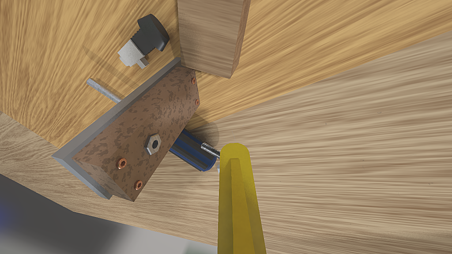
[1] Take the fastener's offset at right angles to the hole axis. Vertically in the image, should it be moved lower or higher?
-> Lower
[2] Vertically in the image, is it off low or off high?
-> High
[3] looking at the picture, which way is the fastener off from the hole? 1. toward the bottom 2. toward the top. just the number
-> 2
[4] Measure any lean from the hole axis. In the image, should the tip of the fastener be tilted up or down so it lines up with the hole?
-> down
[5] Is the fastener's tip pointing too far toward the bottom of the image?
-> No
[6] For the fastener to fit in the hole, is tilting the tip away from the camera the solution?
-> No
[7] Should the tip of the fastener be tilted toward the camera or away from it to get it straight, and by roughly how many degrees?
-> Toward the camera, 15°
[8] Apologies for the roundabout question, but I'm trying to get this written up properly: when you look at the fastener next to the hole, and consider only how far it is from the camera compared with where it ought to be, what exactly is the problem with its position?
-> It's too far from the camera
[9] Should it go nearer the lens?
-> Yes
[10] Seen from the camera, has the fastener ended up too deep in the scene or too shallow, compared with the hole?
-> Too deep
